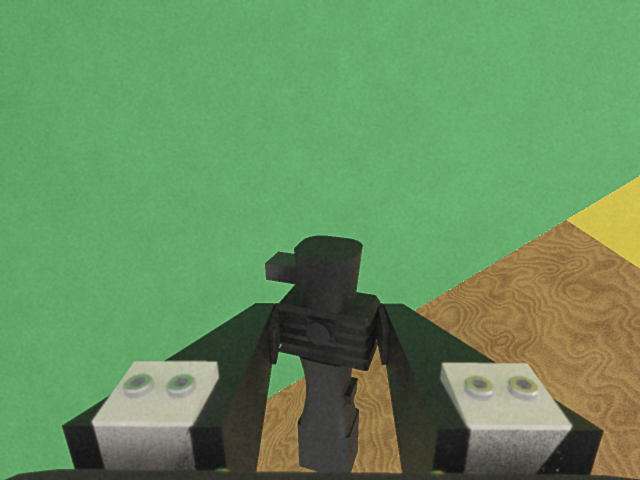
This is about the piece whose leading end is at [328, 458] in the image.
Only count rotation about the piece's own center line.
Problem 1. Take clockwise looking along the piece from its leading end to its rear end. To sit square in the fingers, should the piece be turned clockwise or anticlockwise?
clockwise

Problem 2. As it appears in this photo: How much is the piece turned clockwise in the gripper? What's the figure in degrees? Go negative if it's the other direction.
19

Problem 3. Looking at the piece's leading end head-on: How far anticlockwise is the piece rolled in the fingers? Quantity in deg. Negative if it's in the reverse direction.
19

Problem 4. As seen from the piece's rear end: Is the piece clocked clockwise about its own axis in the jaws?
yes
